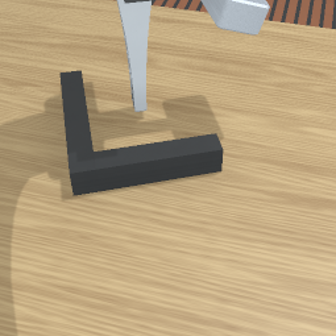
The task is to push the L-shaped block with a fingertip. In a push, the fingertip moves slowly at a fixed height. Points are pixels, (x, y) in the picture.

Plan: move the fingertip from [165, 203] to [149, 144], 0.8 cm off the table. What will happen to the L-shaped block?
It slides, and turns counterclockwise by about 20° (seen from above).
